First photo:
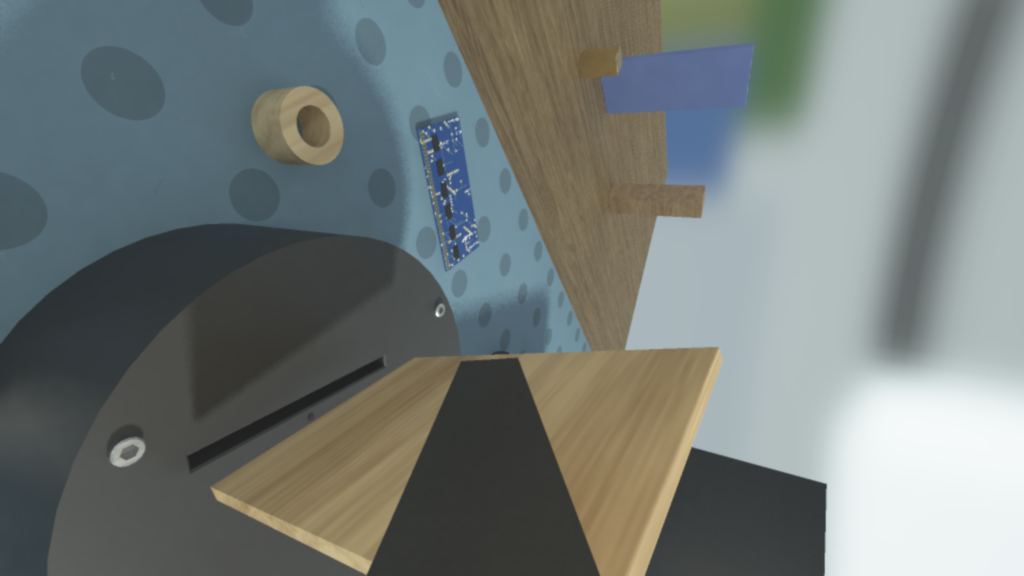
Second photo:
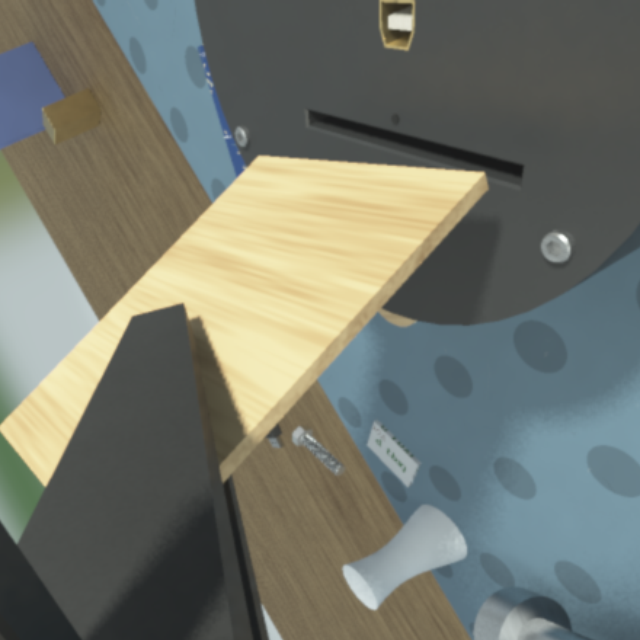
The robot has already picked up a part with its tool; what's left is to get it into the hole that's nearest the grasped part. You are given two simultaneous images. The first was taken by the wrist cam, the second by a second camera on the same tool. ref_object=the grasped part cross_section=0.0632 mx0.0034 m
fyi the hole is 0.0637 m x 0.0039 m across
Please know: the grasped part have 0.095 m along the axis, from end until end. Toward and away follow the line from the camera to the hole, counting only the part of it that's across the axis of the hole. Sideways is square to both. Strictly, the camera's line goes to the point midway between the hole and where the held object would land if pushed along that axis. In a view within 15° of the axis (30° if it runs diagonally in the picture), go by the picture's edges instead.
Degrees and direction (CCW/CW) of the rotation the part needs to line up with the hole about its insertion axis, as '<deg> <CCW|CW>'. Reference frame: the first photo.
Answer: 6.3 CW
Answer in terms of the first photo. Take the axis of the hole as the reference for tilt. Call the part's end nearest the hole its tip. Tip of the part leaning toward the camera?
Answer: No
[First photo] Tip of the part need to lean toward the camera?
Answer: Yes
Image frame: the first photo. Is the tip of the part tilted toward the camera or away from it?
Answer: away
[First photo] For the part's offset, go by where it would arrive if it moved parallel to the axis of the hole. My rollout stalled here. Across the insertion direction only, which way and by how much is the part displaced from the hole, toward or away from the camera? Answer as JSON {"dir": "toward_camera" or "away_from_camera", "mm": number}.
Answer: {"dir": "toward_camera", "mm": 1.3}
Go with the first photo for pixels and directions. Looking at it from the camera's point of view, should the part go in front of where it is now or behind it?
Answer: behind
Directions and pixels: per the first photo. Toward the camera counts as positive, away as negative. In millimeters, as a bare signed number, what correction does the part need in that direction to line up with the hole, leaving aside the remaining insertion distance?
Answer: -1.3
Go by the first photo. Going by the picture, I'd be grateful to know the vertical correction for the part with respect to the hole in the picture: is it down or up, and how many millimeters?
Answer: Up, 0.9 mm
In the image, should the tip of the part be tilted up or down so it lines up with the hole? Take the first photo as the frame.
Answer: up
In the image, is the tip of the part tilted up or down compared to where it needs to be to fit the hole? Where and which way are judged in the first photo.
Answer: down
